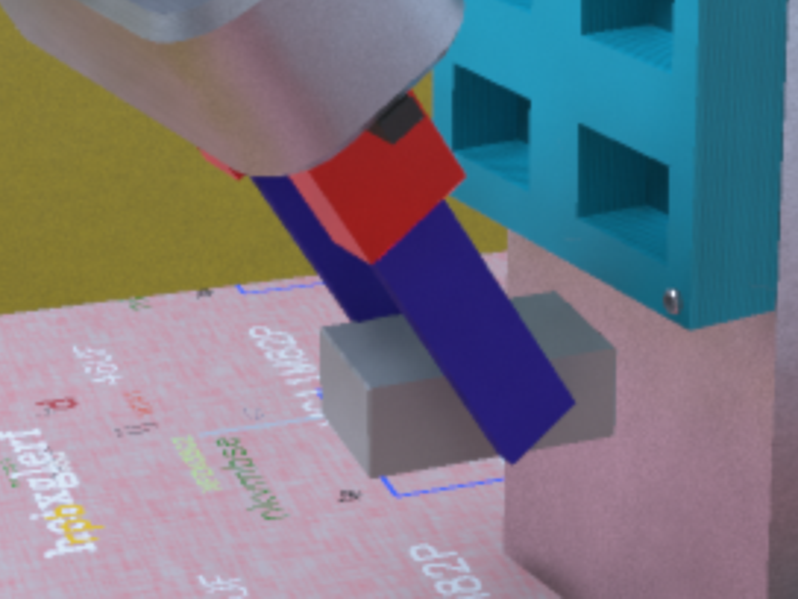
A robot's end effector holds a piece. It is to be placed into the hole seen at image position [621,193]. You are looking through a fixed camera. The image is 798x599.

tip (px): (586, 361)
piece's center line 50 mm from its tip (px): (387, 394)
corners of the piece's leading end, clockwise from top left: (559, 294), (616, 349), (615, 431), (557, 373)
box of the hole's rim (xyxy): [576, 122, 669, 266]
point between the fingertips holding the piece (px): (483, 394)
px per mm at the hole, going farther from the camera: 2.3
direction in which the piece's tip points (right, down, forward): [0.93, -0.08, 0.37]
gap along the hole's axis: 10.7 mm
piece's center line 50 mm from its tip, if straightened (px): (403, 405)
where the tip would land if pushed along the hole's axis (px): (623, 352)
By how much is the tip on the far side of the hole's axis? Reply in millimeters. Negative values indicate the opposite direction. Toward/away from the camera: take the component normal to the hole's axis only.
+14.6
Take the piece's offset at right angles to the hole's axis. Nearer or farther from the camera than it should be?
farther
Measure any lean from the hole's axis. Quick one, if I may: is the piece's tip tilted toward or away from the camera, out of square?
Toward
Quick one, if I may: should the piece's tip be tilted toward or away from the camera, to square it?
Away
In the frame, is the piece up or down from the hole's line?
It's down from the line in the frame.
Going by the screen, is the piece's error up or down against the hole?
The error is down on the screen.
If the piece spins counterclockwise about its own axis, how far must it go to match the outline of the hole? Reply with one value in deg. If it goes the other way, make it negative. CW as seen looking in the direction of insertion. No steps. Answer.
+1
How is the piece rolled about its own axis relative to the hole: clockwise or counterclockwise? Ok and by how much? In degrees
clockwise, 1°
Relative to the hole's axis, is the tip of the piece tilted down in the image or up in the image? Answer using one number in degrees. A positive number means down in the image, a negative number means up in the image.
+4
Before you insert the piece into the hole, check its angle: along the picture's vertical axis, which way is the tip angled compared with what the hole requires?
Down
